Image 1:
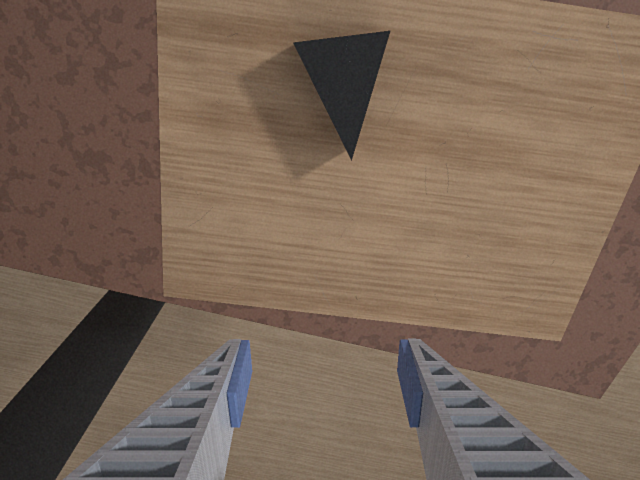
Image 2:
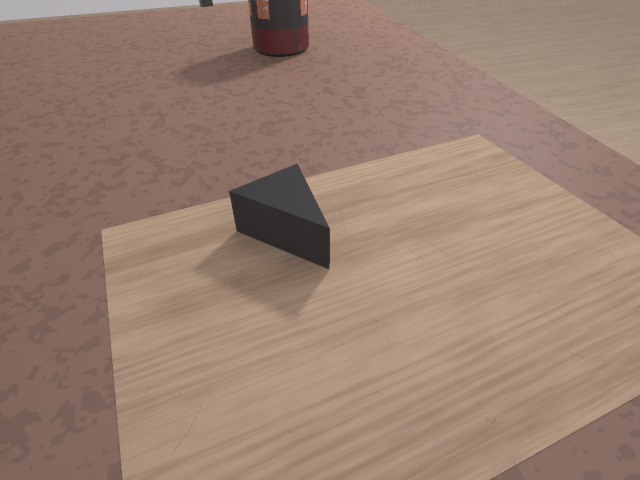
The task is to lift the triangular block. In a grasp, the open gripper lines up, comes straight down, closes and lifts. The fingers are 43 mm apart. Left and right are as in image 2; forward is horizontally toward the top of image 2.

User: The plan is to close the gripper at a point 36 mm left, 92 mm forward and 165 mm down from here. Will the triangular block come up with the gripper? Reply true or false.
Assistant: false
